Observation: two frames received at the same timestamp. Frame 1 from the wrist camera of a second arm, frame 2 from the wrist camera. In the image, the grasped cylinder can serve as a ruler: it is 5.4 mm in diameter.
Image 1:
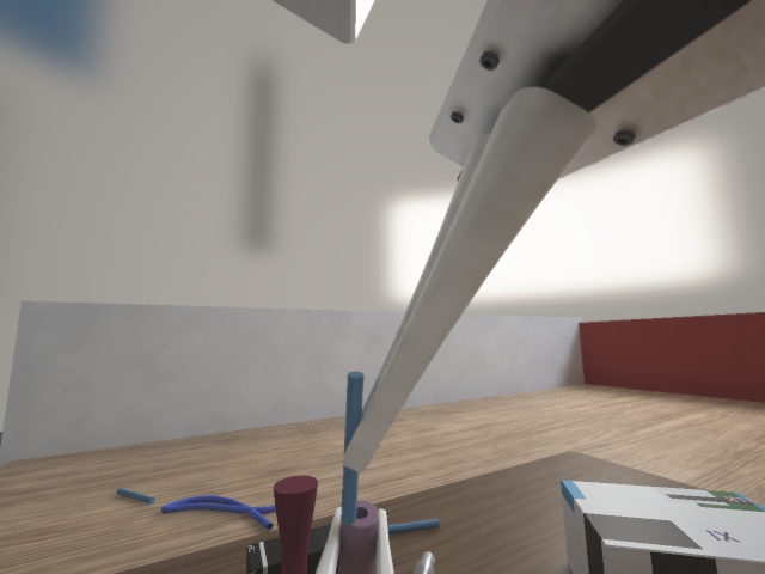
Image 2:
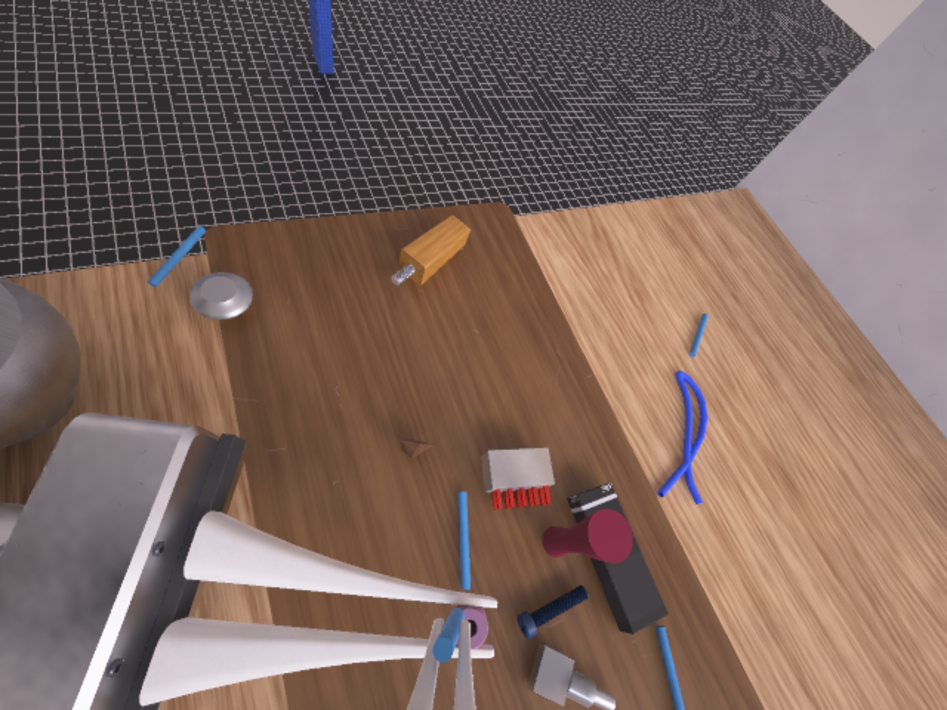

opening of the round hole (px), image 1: (360,512)
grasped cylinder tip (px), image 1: (348,518)
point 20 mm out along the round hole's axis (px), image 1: (362,461)
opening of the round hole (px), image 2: (470,628)
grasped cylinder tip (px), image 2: (457,615)
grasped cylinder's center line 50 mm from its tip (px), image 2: (444,647)
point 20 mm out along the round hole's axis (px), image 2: (470,640)
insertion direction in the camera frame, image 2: [-0.02, 0.40, 0.92]
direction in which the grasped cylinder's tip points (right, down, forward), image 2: [0.03, 0.40, 0.92]
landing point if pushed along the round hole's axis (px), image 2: (457,615)
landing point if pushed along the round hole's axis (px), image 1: (348,523)
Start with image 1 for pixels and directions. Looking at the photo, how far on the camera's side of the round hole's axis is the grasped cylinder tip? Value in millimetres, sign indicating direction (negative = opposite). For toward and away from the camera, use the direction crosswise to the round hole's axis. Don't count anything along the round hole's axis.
+5.0
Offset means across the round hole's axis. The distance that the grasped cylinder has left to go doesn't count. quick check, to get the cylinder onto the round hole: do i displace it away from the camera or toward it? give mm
away from the camera, 5.0 mm
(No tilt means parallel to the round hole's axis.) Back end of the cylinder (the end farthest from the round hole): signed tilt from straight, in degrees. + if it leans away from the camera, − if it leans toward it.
-3°
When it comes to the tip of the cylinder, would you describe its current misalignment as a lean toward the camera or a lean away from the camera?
Away
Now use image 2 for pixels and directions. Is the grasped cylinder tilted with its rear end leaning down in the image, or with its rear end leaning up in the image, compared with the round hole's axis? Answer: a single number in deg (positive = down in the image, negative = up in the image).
0
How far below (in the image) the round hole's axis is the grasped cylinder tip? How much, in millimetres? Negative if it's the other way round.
-4.3
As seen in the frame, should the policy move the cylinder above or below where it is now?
Below
